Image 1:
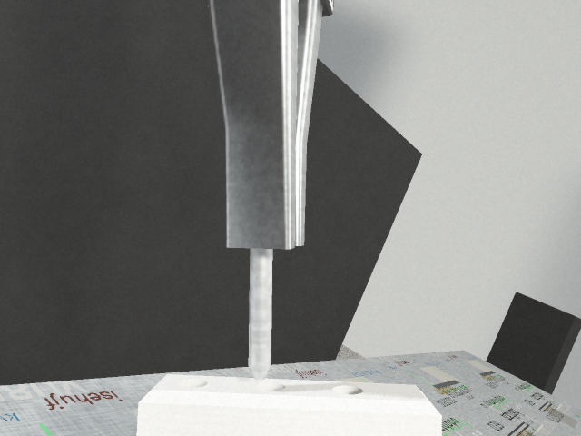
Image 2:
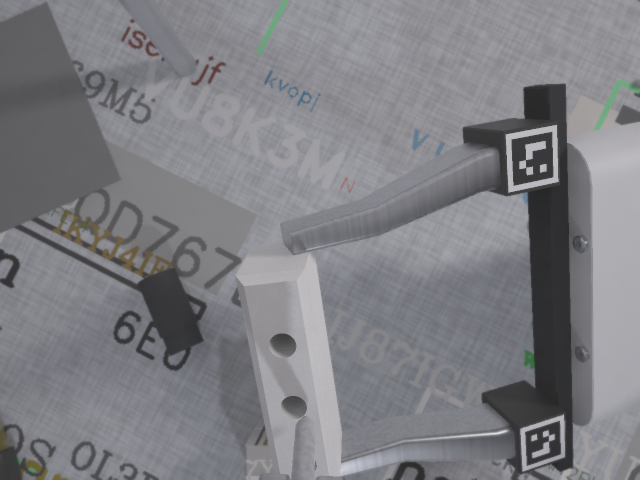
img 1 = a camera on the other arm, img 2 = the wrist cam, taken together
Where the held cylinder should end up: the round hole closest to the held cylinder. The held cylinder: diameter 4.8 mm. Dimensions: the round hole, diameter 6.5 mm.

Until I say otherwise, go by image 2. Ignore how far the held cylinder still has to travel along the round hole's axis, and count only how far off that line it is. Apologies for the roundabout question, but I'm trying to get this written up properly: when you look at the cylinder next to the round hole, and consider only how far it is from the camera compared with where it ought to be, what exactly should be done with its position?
Move it closer to the camera
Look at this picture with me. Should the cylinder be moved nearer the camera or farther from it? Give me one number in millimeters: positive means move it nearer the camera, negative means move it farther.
+1 mm
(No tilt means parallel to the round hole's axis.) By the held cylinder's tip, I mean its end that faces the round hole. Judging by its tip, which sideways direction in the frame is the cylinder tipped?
Left
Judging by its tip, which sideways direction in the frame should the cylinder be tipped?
Right
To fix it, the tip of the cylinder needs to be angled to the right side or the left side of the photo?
It needs to be angled to the right side.
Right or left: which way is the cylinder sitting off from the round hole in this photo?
right
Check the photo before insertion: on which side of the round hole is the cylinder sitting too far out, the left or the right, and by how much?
The right, 3 mm
